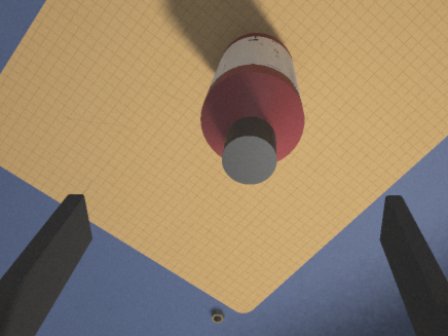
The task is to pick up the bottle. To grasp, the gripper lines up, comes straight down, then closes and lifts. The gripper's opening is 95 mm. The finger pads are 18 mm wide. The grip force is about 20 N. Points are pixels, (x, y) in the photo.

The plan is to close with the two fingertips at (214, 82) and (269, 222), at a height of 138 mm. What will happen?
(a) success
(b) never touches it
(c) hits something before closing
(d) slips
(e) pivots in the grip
a
